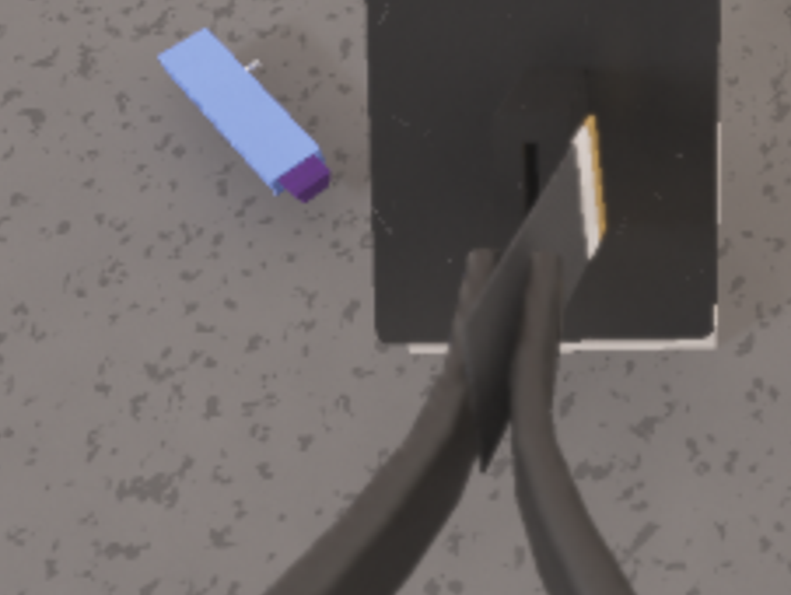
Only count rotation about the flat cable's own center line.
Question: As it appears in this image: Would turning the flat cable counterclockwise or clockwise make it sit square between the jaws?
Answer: Clockwise
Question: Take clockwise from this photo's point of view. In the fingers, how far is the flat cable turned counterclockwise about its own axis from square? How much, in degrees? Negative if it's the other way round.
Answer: 6
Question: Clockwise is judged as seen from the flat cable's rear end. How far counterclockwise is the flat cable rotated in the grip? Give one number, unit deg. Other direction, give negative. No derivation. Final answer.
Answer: 6
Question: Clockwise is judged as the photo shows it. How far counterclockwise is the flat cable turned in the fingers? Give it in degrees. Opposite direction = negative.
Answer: 6
